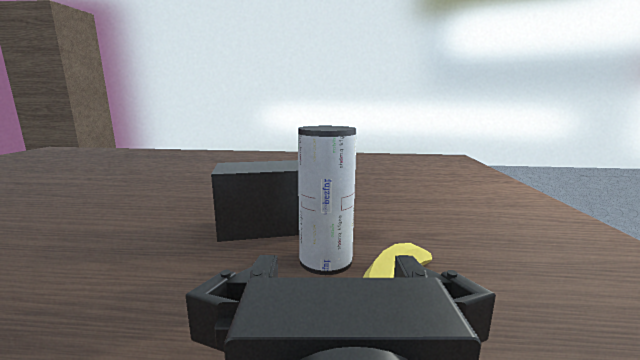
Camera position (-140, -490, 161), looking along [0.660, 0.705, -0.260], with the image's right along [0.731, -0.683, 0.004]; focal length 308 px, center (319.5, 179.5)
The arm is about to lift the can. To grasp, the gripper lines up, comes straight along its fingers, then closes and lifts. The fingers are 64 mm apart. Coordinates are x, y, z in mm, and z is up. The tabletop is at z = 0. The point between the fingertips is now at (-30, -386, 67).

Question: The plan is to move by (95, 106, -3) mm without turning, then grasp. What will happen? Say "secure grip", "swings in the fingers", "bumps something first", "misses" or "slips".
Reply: secure grip

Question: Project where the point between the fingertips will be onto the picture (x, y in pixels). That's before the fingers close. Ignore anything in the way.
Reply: (325, 197)

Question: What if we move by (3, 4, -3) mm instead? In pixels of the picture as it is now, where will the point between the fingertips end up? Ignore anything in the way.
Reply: (333, 271)

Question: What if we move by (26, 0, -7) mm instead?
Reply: (365, 266)
